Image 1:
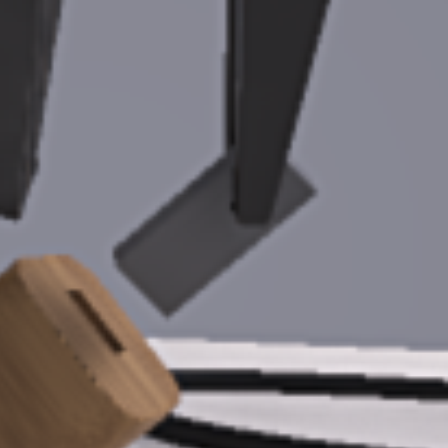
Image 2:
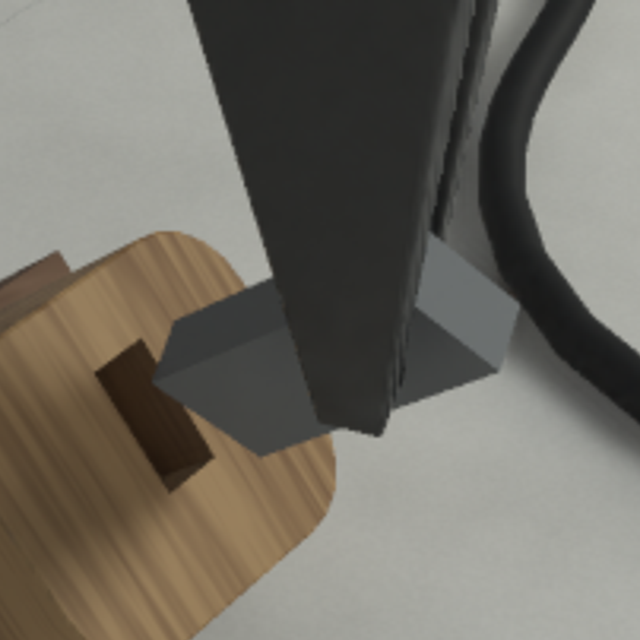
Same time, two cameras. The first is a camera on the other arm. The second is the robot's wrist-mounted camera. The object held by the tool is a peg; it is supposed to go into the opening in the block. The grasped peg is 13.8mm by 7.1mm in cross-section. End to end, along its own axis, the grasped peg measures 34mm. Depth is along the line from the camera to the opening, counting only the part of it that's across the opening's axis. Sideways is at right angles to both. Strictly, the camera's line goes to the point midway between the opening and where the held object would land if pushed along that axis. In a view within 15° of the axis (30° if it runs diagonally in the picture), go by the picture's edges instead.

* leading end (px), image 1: (140, 283)
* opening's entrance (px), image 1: (96, 321)
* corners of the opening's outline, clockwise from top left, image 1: (66, 291), (79, 289), (126, 351), (115, 354)
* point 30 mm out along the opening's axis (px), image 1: (225, 212)
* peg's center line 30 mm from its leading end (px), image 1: (270, 173)
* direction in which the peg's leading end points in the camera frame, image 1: [-0.74, 0.63, 0.25]
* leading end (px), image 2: (217, 390)
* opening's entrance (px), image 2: (155, 415)
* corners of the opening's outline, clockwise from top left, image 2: (93, 372), (141, 337), (215, 457), (169, 494)
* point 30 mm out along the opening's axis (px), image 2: (347, 338)
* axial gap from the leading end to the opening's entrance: 10 mm
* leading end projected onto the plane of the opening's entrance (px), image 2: (155, 415)
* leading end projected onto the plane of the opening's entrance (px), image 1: (96, 321)
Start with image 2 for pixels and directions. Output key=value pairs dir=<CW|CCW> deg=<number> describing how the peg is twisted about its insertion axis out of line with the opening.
dir=CCW deg=28
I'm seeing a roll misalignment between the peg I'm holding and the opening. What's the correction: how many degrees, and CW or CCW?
28° CW
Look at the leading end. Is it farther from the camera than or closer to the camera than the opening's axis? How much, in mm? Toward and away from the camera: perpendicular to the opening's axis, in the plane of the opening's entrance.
0 mm
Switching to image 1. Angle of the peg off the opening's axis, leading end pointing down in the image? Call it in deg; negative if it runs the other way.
0
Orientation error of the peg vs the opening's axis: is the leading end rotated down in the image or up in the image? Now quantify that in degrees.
0 degrees
